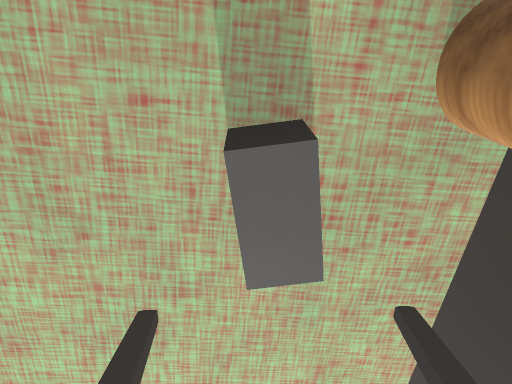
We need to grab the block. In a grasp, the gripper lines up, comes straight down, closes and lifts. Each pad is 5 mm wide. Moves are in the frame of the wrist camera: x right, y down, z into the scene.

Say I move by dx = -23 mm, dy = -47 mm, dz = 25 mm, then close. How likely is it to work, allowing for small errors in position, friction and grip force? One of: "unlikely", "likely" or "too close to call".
too close to call
